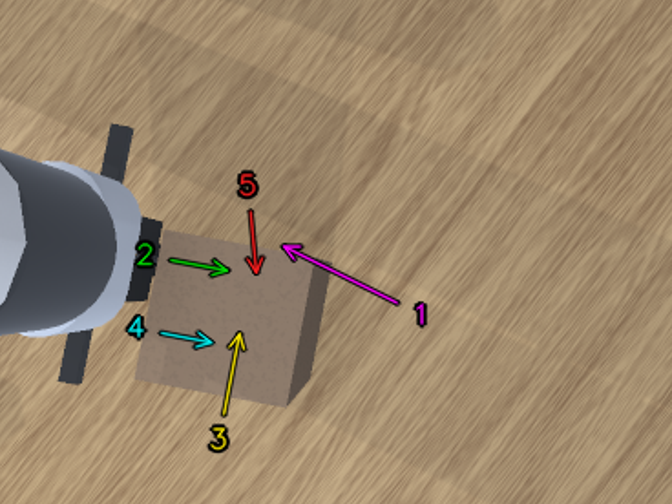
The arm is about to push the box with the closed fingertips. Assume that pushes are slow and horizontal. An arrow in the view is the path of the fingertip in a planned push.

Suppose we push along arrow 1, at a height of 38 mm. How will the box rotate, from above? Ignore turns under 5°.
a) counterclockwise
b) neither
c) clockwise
a
